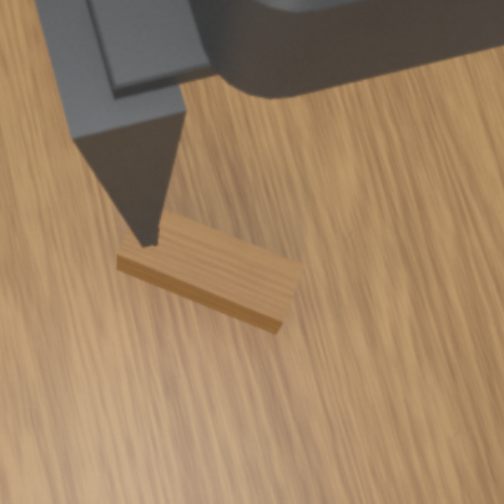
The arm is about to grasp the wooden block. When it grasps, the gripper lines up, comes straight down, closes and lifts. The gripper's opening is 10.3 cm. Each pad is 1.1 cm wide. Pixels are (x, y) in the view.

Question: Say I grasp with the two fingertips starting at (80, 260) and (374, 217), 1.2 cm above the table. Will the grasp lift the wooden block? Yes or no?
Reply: Yes
